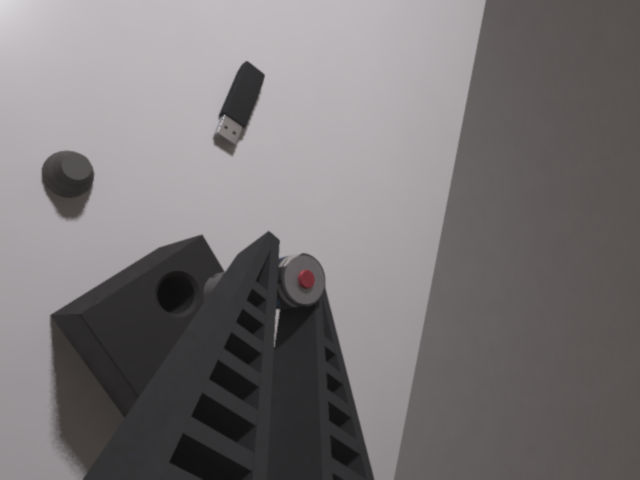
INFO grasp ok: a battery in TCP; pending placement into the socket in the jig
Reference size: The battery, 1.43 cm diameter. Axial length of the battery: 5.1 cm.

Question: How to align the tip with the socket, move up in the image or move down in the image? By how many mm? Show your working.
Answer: Tip at [222, 293], socket at [177, 294]
Gap along the axis ≈ 27.2 mm
Pushed straight in, it lands at [188, 296]
Its miss has a component of 3.5 px down in the image
Scale that way ≈ 2.6 px/mm
Offset = 3.5 / 2.6 = 1.3 mm
Answer: 1.3 mm up
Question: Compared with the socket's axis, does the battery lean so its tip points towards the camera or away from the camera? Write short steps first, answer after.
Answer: Tip at [222, 293]
50 mm back along its center line: [305, 279]
If it were straight, that would be at [313, 285]
The difference has a component of 7.1 px towards the camera
At about 2.96 px/mm, that's 7.1 / 2.96 = 2.4 mm
Its tail end leans asin(2.4 / 50) = 3° that way, so its tip points away from the camera
Answer: away
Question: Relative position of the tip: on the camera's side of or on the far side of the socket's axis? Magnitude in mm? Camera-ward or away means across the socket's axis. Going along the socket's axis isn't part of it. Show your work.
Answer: Tip at [222, 293], socket at [177, 294]
Gap along the axis ≈ 27.2 mm
Pushed straight in, it lands at [188, 296]
Its miss has a component of 10.5 px away from the camera
Scale that way ≈ 2.47 px/mm
Offset = 10.5 / 2.47 = 4.3 mm
Answer: 4.3 mm to the far side
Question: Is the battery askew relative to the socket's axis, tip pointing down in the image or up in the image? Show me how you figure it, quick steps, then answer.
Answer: Tip at [222, 293]
50 mm back along its center line: [305, 279]
If it were straight, that would be at [313, 285]
The difference has a component of 6.9 px up in the image
At about 3.79 px/mm, that's 6.9 / 3.79 = 1.8 mm
Its tail end leans asin(1.8 / 50) = 2° that way, so its tip points down in the image
Answer: down
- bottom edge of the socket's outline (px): [179, 313]
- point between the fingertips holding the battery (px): [281, 266]
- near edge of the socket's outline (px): [158, 295]
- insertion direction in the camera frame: [-0.64, 0.13, 0.76]
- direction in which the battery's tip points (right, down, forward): [-0.60, 0.16, 0.79]
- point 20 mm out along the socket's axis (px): [201, 291]
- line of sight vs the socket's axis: 23°
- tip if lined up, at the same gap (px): [210, 290]
